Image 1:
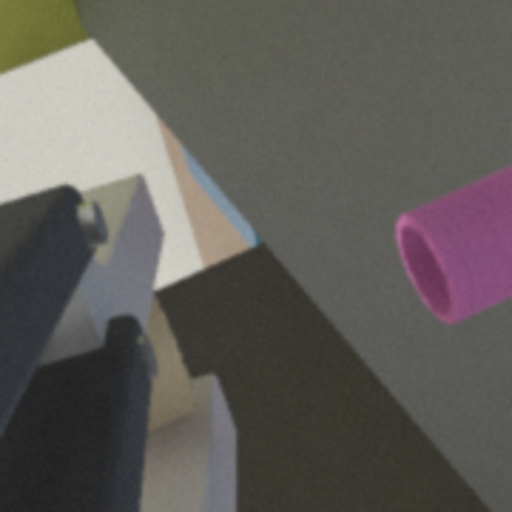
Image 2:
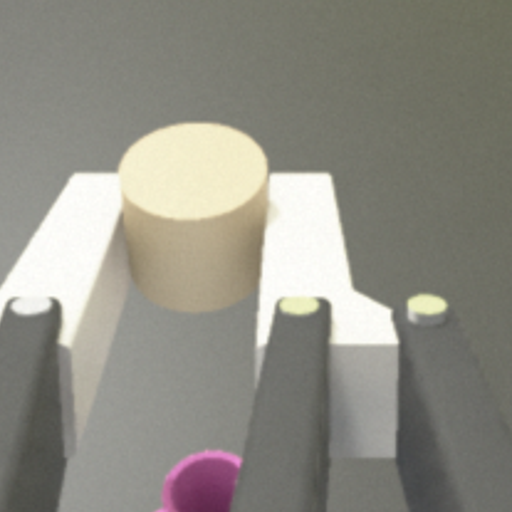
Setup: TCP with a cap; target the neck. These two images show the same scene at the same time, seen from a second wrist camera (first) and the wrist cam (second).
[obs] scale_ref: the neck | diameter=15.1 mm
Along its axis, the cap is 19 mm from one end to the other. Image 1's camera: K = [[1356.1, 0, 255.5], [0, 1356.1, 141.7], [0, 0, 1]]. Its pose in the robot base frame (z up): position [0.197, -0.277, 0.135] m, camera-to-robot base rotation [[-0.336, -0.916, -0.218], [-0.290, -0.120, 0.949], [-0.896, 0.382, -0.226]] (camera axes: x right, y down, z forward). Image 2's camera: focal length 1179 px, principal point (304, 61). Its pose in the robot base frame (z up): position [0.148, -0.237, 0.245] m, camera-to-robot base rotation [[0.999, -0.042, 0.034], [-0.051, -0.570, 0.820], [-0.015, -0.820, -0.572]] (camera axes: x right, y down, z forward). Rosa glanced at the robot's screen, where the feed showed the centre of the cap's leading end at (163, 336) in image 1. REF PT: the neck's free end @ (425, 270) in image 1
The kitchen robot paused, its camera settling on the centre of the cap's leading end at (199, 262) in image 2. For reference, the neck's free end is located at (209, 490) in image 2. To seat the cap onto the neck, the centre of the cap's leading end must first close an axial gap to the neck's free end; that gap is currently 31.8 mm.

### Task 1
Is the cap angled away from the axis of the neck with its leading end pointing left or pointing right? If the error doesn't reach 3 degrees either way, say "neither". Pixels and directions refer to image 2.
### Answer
neither
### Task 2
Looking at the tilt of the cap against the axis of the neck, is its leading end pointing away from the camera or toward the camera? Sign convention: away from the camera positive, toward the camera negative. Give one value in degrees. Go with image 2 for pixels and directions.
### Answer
0.3
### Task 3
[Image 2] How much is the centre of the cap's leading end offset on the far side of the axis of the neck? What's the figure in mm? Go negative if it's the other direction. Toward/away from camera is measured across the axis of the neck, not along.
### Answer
18.5
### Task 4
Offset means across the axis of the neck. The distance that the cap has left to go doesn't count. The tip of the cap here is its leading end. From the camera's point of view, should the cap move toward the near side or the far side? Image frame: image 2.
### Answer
Toward the near side.
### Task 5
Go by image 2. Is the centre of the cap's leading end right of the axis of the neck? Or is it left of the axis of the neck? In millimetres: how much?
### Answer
1.8 mm right
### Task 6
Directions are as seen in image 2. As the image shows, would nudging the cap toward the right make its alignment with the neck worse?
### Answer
Yes
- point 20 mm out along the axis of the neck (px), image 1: (284, 335)
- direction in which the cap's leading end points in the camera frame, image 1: [0.90, -0.37, 0.23]
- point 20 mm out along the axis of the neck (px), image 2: (201, 407)
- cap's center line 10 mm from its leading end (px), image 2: (196, 214)
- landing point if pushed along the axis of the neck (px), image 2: (211, 396)
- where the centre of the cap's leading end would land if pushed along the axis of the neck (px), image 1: (370, 242)
